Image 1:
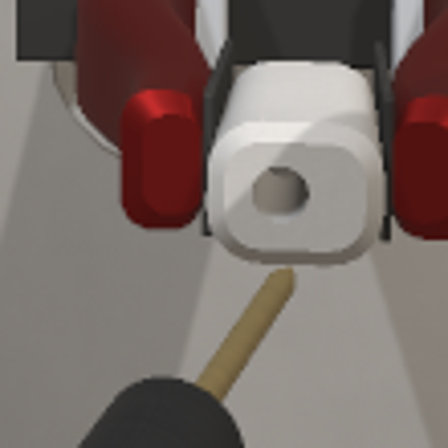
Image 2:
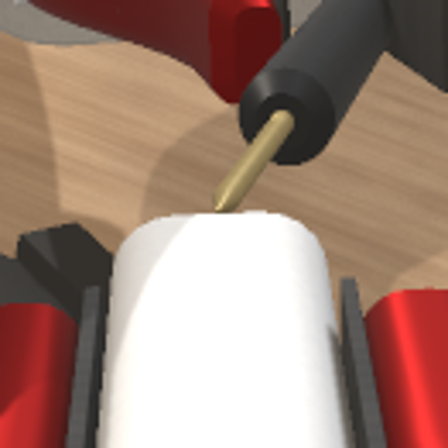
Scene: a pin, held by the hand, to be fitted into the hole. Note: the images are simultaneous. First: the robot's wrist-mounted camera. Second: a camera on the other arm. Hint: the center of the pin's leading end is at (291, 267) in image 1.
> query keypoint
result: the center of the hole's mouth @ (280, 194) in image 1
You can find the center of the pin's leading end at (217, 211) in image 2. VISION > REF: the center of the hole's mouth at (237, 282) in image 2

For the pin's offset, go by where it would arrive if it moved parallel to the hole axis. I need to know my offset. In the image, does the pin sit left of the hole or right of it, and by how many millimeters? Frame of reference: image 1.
Right of it, 1.3 mm
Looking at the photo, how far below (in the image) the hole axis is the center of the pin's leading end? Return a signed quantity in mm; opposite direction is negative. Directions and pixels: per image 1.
2.5
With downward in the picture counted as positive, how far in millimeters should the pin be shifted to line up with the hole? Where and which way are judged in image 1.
-2.5 mm
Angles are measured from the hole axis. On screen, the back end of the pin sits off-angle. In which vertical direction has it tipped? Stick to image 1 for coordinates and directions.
Down
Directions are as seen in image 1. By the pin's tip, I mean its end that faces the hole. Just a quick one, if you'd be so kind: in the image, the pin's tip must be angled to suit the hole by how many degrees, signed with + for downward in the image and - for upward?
+9°
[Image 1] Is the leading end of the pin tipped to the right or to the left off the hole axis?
right
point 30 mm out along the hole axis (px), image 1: (270, 274)
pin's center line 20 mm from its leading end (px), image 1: (222, 371)
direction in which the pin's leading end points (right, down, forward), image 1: [0.38, -0.23, 0.90]
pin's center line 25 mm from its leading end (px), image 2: (273, 134)
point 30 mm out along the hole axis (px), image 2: (228, 117)
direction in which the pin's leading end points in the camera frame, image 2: [-0.20, 0.07, -0.98]
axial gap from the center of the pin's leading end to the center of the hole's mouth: 16.8 mm
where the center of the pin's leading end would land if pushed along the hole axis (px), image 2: (220, 315)
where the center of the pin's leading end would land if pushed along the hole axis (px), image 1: (295, 223)
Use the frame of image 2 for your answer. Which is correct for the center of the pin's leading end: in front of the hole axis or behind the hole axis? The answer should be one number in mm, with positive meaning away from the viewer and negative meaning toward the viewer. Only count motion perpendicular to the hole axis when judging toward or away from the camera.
2.5
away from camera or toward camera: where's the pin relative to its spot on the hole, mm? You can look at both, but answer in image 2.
away from camera, 2.5 mm
